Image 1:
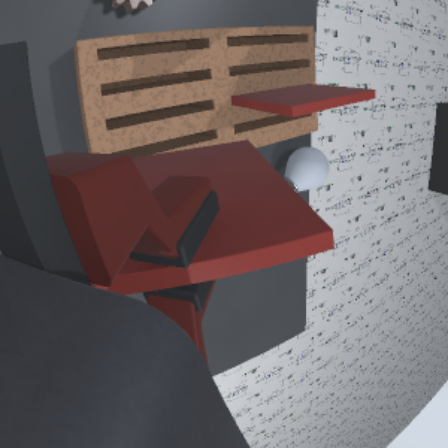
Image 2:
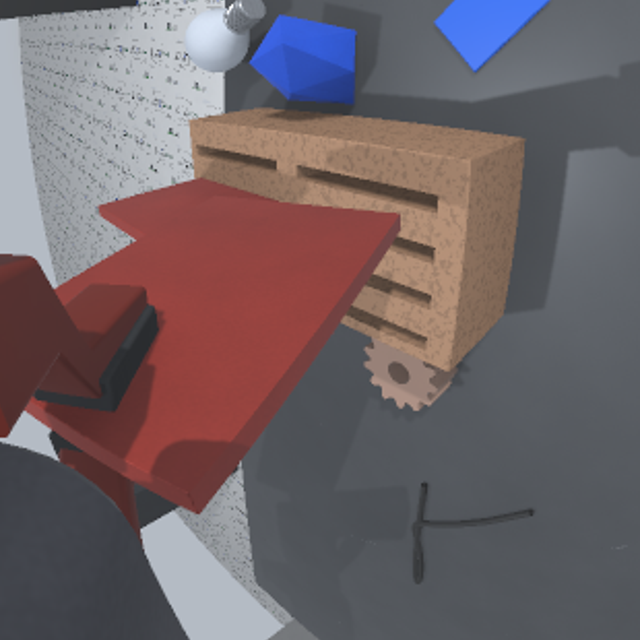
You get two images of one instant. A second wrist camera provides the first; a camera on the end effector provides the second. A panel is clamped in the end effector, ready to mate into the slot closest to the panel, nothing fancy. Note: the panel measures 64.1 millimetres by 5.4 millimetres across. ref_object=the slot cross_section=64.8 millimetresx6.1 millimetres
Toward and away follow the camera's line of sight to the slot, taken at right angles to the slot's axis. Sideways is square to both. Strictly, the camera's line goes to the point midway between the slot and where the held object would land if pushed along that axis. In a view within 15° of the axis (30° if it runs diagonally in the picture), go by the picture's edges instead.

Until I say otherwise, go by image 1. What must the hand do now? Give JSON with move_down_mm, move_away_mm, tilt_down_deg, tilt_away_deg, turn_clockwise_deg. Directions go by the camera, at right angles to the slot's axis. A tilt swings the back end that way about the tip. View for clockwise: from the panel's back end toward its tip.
{"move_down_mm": 0.6, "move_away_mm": 1.3, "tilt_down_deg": -12, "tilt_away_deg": 16, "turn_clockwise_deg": 1}
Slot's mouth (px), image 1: [167, 145]
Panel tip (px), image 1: [184, 155]
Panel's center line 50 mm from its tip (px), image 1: [186, 193]
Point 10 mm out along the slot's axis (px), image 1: [172, 149]
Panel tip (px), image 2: [299, 211]
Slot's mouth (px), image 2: [358, 186]
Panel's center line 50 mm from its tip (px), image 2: [204, 288]
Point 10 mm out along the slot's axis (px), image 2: [340, 192]
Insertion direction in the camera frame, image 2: [0.71, -0.25, 0.66]
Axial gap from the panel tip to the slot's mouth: 29.4 mm
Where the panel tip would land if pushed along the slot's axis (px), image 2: [359, 189]
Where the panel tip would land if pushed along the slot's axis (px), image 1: [165, 143]
